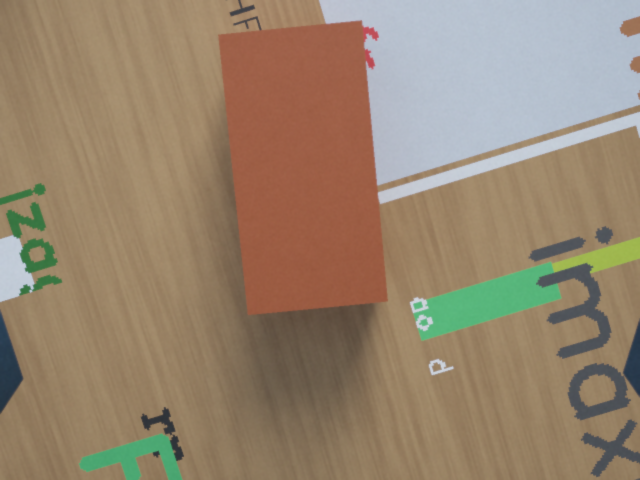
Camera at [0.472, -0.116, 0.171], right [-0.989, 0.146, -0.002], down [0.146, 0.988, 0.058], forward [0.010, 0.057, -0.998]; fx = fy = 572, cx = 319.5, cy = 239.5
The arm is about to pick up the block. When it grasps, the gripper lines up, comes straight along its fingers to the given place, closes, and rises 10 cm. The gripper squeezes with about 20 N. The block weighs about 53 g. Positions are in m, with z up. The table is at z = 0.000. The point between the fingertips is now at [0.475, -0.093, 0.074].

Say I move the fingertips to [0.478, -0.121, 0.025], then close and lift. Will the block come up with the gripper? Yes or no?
No
